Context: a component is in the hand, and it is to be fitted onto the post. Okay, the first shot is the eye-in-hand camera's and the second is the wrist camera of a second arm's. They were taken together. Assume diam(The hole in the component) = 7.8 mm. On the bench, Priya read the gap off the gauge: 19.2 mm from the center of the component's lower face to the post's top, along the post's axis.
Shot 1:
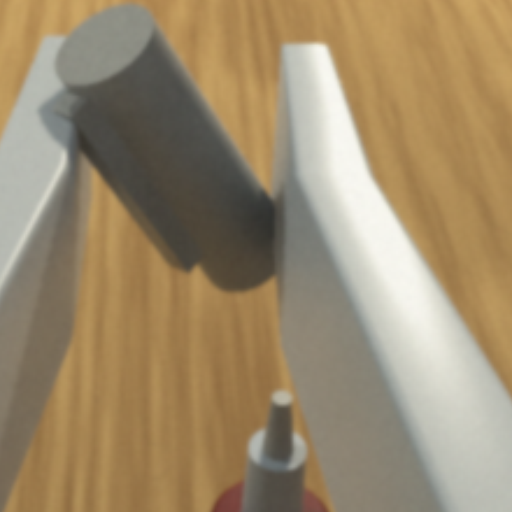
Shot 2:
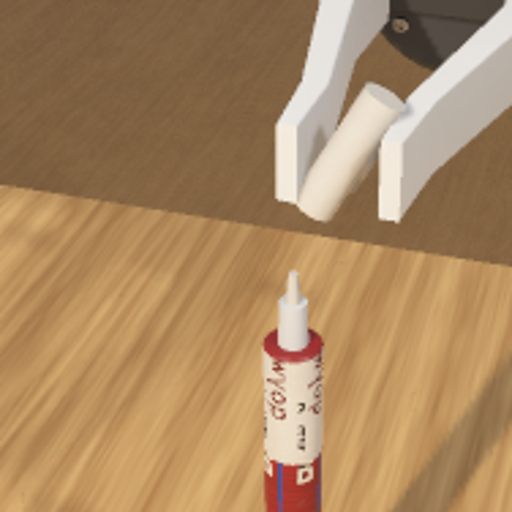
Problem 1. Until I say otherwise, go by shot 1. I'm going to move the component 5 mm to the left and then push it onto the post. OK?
No. That move goes the wrong way. Swing the component's back end 26 degrees to the right and 15 degrees away from the viewer, pivoting on its leading end. Move the component 5 mm to the right. Then guide it straight on.
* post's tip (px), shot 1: [282, 397]
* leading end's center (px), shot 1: [249, 253]
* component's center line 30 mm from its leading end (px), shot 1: [111, 55]
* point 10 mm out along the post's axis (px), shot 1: [288, 327]
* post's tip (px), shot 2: [293, 273]
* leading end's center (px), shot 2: [311, 207]
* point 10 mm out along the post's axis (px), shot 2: [293, 237]
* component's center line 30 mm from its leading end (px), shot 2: [382, 102]
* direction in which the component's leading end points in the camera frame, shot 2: [-0.49, 0.79, 0.37]
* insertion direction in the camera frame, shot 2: [0.01, 0.90, 0.44]
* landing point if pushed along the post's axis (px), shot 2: [311, 279]
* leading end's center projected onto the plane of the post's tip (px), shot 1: [240, 392]
